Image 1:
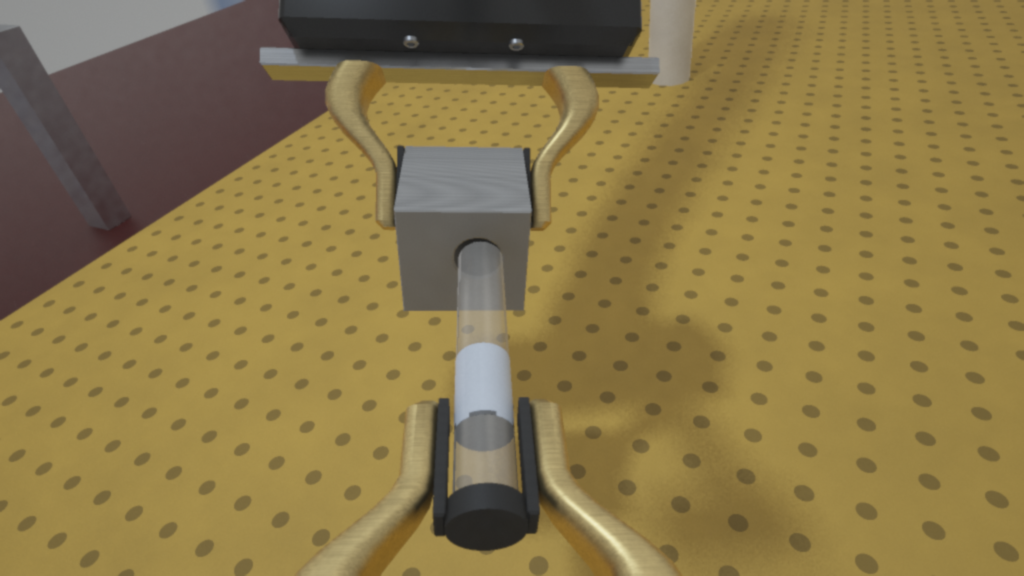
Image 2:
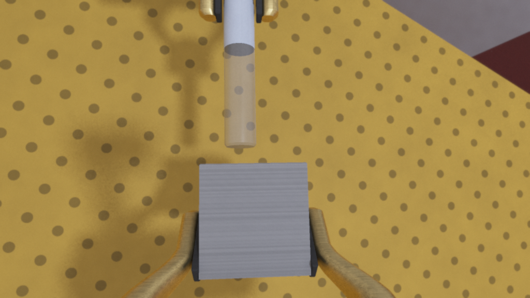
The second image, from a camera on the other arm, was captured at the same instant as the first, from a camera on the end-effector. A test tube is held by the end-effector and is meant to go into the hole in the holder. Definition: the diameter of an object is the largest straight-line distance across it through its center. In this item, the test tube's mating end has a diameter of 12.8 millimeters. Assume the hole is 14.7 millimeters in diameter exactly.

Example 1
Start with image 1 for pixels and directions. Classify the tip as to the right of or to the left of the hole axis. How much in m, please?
Right, 0.0008 m
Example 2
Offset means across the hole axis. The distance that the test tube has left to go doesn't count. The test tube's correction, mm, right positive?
-0.8 mm
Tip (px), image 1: (480, 257)
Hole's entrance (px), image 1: (477, 258)
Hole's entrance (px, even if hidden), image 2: (242, 166)
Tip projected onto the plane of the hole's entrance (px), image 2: (240, 165)
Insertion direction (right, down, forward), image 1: [-0.05, -0.64, 0.77]
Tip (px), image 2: (240, 146)
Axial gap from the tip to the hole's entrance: 0.0074 m
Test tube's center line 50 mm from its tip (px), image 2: (239, 29)
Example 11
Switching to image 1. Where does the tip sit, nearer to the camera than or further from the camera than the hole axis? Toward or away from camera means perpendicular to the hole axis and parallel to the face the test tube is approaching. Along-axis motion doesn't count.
Nearer
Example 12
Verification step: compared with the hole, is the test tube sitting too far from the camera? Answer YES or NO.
NO
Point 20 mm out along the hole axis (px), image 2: (242, 119)
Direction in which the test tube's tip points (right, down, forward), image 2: [0.02, 0.99, -0.11]
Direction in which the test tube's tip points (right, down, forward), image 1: [-0.05, -0.64, 0.77]
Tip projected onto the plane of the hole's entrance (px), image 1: (480, 243)
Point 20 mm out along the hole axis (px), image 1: (478, 301)
